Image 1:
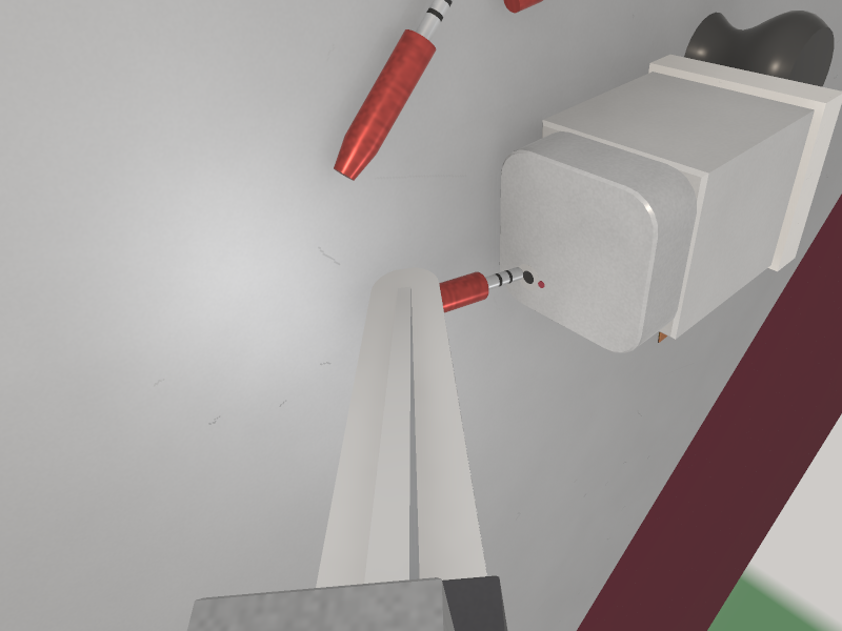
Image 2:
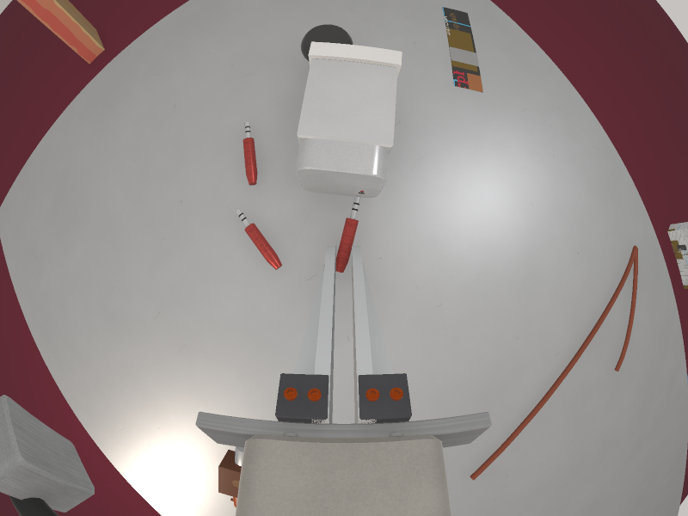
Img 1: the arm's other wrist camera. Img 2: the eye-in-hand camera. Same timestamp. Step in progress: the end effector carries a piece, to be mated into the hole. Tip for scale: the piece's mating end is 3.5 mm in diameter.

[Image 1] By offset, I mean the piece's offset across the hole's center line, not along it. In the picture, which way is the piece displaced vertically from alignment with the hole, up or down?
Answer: Up
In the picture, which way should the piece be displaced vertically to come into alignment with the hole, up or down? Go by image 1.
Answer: Down
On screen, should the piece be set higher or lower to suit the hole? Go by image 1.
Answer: lower
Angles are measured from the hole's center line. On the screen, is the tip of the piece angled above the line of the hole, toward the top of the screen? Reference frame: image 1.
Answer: No
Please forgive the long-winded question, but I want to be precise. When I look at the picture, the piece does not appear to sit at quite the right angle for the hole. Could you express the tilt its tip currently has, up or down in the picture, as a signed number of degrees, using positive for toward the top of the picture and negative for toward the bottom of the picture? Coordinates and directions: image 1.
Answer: -10°
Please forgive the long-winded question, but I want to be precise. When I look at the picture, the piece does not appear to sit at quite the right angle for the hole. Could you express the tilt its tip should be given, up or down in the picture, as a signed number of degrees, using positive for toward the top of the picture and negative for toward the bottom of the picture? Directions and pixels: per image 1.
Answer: +10°
